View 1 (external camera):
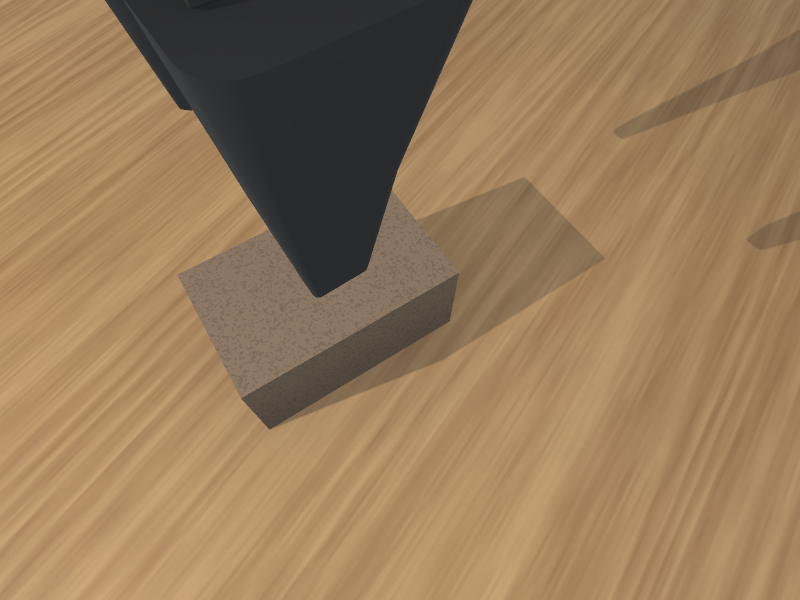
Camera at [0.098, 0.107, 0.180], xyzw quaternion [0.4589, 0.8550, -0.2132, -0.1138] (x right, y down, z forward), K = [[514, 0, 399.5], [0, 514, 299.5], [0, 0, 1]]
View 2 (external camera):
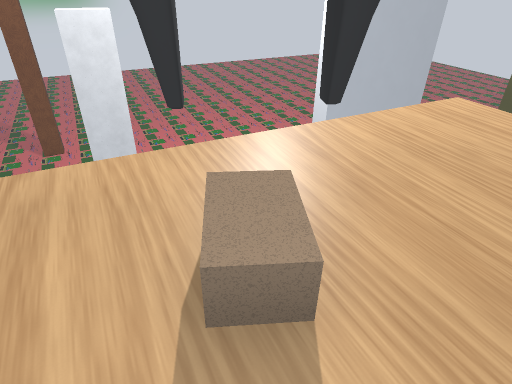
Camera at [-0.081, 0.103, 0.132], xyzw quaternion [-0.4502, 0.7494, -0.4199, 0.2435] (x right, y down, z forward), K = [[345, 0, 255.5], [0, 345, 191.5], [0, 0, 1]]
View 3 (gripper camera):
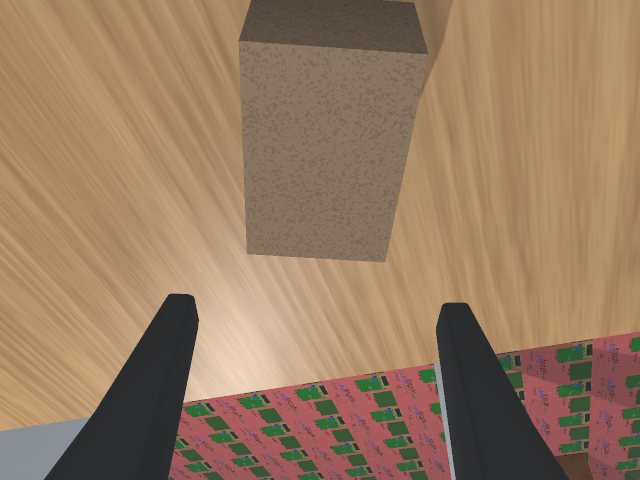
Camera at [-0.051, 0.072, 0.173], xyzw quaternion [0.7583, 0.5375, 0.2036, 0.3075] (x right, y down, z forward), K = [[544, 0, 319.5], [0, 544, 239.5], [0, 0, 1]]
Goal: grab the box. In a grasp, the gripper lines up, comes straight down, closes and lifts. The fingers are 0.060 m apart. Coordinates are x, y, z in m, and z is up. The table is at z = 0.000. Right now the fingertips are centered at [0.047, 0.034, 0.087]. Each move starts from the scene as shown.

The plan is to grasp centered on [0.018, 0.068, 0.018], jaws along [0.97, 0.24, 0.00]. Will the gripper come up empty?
Yes.

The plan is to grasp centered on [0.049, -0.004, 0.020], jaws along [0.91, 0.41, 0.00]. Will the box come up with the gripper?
No

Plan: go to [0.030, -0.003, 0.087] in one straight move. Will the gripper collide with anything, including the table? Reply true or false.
false

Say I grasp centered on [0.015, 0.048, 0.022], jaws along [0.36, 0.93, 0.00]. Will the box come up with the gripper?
Yes

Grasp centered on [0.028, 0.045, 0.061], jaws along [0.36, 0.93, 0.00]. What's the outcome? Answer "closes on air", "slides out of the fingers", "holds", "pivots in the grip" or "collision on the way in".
closes on air

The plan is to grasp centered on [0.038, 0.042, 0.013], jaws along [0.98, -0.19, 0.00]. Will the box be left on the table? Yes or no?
Yes

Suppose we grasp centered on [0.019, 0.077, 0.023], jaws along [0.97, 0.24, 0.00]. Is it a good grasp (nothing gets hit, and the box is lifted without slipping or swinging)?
No

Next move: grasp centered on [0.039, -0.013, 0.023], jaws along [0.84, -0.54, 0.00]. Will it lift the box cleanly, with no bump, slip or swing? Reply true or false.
false

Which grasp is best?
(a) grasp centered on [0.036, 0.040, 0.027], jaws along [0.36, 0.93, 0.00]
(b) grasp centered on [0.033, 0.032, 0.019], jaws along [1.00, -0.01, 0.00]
(a)
